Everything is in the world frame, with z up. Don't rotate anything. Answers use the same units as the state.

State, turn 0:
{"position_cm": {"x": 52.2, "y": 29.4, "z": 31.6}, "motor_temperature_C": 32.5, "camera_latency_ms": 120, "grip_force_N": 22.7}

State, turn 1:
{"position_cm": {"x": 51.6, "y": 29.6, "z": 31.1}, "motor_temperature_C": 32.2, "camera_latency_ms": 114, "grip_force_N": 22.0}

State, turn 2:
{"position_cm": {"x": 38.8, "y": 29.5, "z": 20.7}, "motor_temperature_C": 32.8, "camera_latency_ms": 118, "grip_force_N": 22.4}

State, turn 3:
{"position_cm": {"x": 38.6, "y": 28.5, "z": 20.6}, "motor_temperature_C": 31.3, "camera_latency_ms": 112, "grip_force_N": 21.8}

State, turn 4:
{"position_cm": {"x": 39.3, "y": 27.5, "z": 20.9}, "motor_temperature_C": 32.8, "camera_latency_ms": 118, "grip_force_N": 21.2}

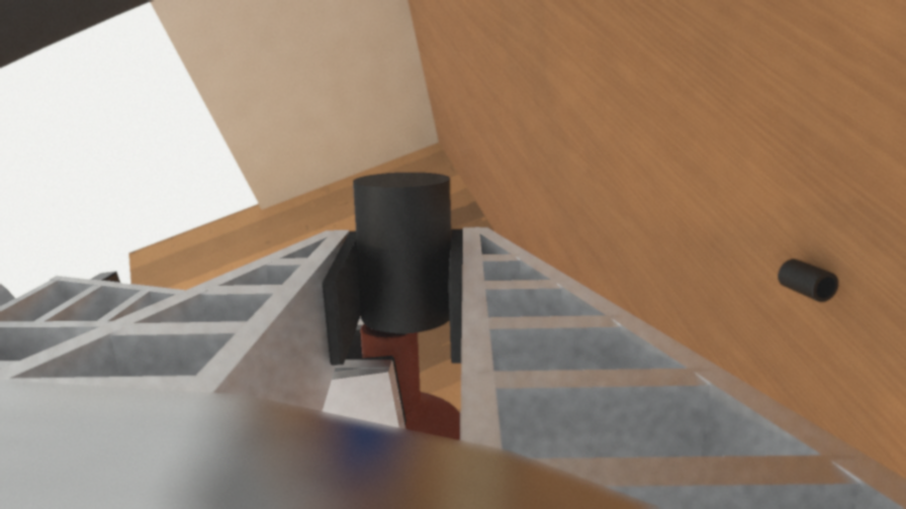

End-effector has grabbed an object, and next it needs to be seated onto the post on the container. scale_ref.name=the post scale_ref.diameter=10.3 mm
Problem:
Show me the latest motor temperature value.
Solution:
32.8 C
